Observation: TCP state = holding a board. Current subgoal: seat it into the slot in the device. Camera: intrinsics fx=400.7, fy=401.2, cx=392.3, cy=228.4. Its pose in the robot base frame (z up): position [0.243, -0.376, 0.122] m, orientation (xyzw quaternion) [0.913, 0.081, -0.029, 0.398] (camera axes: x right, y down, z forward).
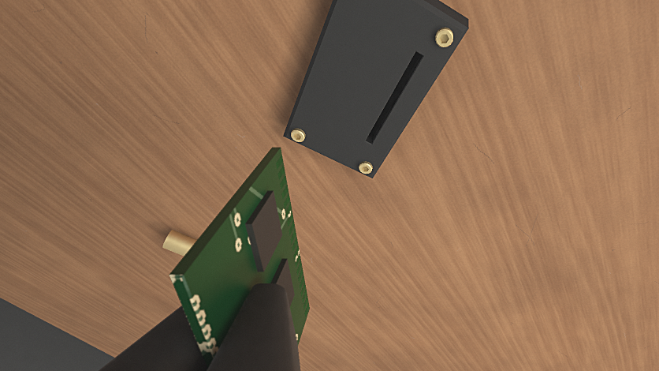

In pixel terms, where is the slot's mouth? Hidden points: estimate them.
(391, 102)
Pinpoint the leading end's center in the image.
(293, 237)
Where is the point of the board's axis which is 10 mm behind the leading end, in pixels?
(279, 267)
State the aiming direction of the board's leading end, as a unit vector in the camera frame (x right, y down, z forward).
[0.05, -0.54, 0.84]
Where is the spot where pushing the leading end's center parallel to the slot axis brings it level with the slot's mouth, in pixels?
(360, 65)
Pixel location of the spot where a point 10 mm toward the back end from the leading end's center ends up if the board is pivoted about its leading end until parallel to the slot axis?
(278, 276)
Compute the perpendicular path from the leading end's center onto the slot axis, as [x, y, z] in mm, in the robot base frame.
[12.3, -11.6, 0.0]
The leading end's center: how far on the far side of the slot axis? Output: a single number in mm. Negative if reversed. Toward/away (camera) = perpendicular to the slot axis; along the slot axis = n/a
-9.2
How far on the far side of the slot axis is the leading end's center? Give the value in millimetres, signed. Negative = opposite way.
-9.2
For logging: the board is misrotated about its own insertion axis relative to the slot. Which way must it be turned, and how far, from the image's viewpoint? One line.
clockwise 30 degrees
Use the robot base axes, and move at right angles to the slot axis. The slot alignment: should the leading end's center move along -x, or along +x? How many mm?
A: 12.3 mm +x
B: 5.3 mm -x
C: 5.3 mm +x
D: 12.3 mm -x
A
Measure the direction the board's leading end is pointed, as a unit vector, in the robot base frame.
[-0.03, -0.24, -0.97]
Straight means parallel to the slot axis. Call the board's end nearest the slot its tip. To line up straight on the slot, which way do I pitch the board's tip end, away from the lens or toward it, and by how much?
Toward the lens, 14°
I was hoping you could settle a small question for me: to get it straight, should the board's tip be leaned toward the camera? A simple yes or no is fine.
Yes
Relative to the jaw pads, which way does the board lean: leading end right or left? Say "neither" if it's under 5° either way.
neither
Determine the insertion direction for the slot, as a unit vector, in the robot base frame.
[0.00, 0.00, -1.00]
